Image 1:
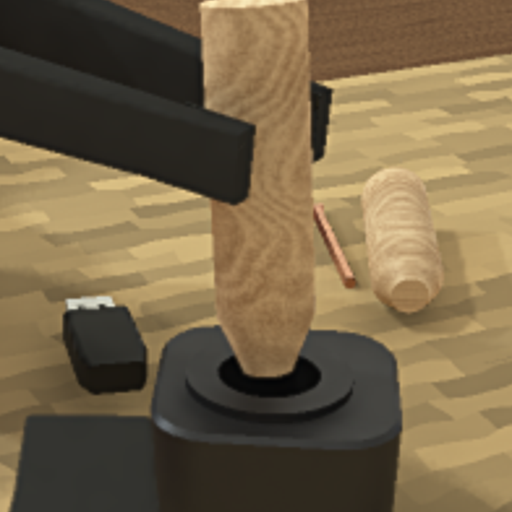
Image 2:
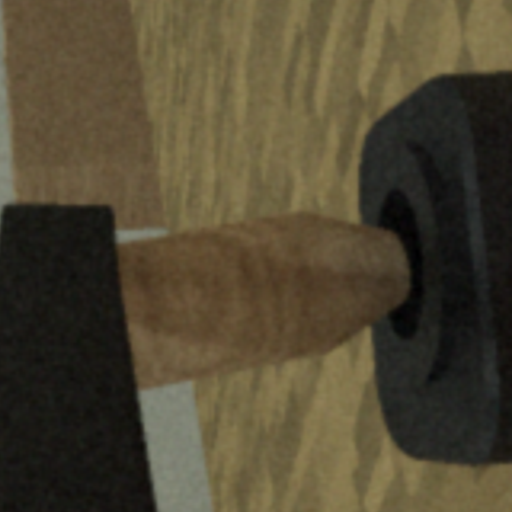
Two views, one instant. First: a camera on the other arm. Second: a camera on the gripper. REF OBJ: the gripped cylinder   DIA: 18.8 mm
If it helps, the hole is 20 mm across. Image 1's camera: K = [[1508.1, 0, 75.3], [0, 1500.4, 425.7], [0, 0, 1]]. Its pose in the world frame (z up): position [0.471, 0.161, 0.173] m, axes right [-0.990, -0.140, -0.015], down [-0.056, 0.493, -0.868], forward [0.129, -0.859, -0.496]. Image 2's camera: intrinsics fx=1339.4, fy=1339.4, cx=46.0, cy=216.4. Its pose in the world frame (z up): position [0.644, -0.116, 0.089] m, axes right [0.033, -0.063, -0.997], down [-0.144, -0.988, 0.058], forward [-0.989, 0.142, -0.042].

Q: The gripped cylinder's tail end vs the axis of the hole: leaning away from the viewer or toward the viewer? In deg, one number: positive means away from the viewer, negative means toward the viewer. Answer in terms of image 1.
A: 7
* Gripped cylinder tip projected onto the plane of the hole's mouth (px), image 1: x=267, y=372
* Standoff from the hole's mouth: 0.9 mm
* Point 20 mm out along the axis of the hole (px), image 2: x=247, y=273
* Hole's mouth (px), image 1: x=269, y=373
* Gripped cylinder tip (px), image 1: x=268, y=368
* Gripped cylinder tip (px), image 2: x=393, y=266
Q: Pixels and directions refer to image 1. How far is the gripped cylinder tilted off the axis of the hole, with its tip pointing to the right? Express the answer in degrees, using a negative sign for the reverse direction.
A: 5
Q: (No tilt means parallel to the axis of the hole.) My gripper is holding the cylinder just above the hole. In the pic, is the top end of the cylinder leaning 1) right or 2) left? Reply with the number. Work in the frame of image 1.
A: 2
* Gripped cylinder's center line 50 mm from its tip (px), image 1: x=257, y=110
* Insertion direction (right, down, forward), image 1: [0.02, 0.87, 0.50]
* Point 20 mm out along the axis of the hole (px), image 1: x=274, y=279
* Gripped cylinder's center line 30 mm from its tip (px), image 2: x=172, y=308
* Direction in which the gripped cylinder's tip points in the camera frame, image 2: [0.97, -0.17, 0.15]
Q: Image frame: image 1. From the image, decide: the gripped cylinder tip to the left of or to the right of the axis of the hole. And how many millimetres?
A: Left, 0.3 mm
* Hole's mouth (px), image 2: x=399, y=264
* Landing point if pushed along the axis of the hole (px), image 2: x=400, y=266
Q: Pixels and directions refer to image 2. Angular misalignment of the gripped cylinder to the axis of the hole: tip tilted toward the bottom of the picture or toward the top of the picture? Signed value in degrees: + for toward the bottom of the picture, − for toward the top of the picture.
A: -7
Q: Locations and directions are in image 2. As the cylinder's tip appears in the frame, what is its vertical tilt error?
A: Tip tilted up
